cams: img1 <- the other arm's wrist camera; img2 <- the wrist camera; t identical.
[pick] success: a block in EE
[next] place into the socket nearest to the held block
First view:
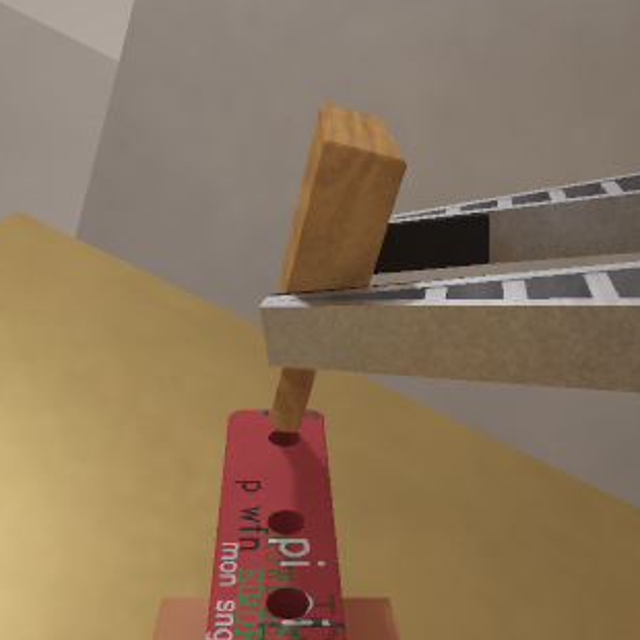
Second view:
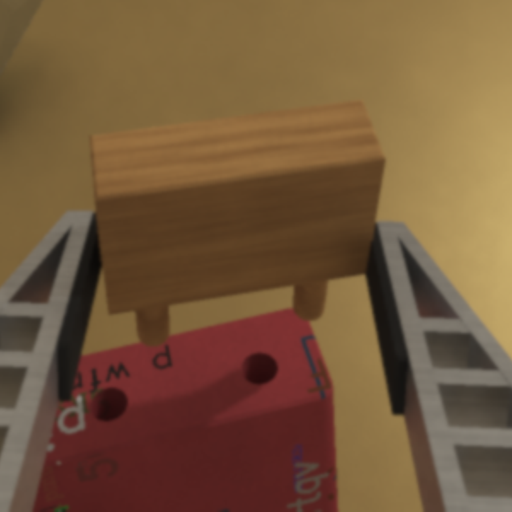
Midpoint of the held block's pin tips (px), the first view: [286, 390]
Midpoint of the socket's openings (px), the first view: [285, 476]
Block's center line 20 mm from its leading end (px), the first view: [316, 280]
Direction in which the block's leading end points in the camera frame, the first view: [-0.23, 0.80, 0.55]
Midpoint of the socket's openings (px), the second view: [185, 386]
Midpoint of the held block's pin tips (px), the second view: [231, 320]
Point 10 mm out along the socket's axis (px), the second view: [179, 341]
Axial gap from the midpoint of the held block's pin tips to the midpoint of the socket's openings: 12 mm
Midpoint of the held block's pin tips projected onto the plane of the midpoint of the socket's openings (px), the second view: [237, 374]
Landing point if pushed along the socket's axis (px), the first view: [285, 448]
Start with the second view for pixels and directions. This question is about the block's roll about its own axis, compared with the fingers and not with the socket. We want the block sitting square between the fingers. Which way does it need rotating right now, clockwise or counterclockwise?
It needs rotating clockwise, by 12°.
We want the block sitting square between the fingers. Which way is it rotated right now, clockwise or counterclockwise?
Right now it's rotated counterclockwise, by 12°.
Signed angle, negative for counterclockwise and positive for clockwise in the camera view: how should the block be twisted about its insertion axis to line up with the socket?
-3°
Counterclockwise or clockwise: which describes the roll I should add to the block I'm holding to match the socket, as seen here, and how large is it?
Counterclockwise, 3°.
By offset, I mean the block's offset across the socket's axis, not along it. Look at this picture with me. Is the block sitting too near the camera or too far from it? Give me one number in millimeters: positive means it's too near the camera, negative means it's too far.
-1 mm
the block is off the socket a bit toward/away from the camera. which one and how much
away, 1 mm
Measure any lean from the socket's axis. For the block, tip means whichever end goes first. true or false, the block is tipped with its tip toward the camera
false
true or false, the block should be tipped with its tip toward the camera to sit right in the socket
true
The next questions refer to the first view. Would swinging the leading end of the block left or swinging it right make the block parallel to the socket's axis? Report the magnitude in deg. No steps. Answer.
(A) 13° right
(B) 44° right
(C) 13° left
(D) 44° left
A
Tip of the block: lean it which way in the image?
Right
